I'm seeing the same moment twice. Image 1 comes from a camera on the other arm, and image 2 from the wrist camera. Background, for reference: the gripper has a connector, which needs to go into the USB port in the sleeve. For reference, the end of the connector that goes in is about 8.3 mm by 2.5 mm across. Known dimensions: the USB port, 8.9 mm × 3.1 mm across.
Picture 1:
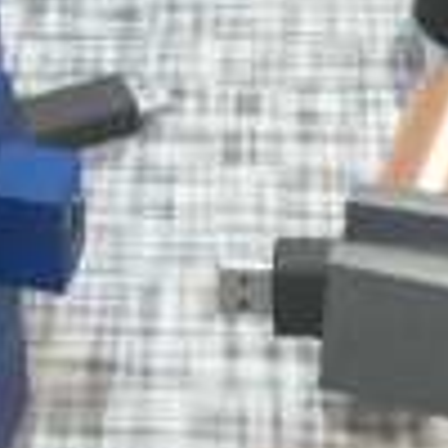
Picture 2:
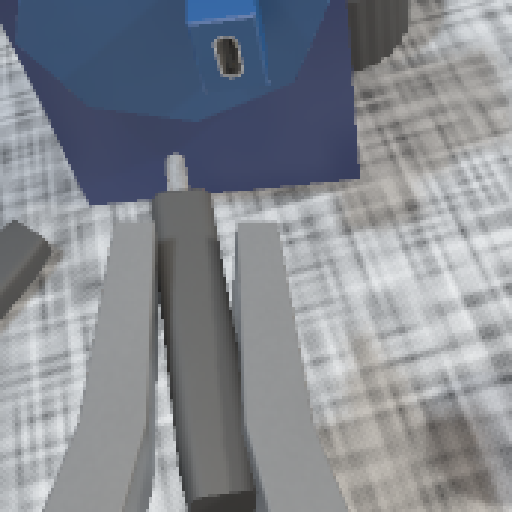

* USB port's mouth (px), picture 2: (229, 57)
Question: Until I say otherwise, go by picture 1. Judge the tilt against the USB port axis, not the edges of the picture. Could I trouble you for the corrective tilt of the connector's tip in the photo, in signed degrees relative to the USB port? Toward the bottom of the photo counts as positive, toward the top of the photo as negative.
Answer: -7°
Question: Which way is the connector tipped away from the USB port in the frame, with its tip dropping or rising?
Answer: dropping
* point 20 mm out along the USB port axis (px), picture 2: (233, 166)
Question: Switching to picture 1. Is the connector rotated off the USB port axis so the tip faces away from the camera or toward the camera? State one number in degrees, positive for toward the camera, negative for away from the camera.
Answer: 4
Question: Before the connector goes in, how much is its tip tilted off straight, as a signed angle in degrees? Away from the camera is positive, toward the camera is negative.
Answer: -4°
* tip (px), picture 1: (218, 285)
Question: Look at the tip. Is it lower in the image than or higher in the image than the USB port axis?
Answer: lower
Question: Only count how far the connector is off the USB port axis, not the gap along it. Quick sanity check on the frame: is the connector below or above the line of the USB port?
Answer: Below
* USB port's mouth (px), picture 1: (74, 224)
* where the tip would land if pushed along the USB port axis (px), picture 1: (57, 259)
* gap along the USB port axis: 20.8 mm
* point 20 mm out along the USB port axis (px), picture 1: (225, 248)
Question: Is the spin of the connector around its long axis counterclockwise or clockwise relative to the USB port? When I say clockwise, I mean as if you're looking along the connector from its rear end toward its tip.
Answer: clockwise
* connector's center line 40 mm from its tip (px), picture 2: (219, 484)
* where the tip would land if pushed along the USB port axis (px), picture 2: (177, 59)
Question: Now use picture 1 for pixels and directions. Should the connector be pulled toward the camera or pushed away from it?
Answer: pushed
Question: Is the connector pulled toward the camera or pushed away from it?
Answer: pulled
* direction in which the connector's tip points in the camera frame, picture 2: [-0.13, -0.67, 0.73]
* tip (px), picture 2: (175, 172)
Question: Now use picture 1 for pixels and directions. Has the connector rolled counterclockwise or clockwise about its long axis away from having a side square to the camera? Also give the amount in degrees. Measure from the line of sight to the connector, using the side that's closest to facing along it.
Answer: Hard to tell from this view: somewhere between 21° counterclockwise and 52° counterclockwise. A closer look or another angle would help.
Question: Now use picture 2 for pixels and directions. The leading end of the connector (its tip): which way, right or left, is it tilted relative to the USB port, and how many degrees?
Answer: Left, 7°
